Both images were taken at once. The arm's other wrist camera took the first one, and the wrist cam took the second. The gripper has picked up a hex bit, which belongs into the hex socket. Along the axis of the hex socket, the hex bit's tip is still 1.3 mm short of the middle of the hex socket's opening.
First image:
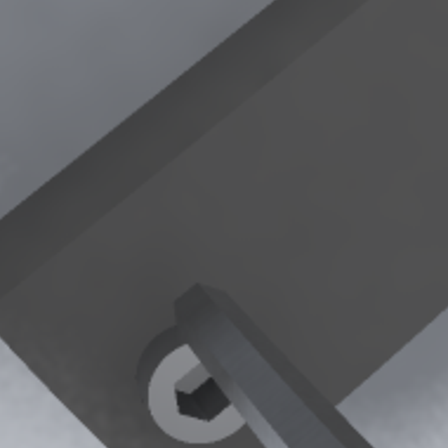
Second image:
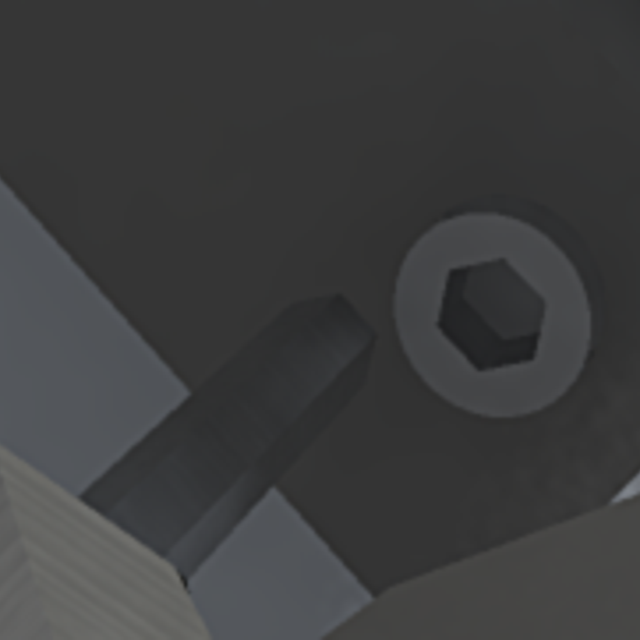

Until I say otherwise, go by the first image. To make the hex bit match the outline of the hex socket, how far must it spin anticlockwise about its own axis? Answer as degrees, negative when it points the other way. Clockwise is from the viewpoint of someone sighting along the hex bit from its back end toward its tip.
0
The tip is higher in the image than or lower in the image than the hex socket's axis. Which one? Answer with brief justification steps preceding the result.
Tip at (200, 310), hex socket at (204, 392)
Gap along the axis ≈ 1.3 mm
Pushed straight in, it lands at (196, 305)
Its miss has a component of 87.8 px toward the top of the picture
Scale that way ≈ 9.59 px/mm
Offset = 87.8 / 9.59 = 9.2 mm
Answer: Higher
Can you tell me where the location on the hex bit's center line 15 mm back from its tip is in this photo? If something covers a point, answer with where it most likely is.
(250, 370)
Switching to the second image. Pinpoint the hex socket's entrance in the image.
(491, 314)
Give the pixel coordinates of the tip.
(329, 341)
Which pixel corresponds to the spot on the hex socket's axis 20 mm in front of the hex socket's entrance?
(410, 413)
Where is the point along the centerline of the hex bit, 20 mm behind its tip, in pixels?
(229, 442)
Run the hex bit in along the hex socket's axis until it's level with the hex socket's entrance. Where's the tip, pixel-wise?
(335, 335)
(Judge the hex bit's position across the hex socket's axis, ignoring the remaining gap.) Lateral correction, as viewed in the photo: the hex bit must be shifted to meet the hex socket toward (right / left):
Right
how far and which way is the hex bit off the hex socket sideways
8.9 mm left
